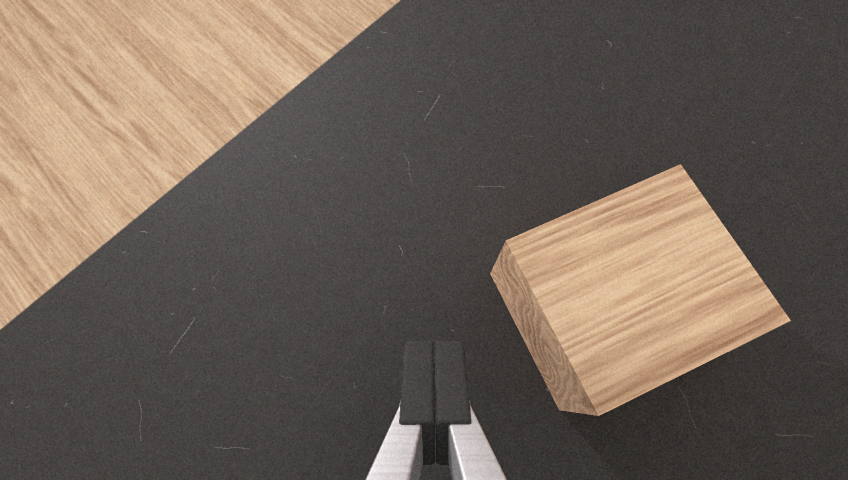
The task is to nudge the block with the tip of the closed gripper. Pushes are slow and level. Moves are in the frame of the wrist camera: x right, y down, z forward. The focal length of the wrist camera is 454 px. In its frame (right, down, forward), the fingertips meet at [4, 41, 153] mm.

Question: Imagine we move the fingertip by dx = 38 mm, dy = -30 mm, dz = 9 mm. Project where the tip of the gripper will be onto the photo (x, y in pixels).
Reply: [541, 269]

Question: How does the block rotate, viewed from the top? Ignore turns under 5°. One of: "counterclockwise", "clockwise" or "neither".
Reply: clockwise
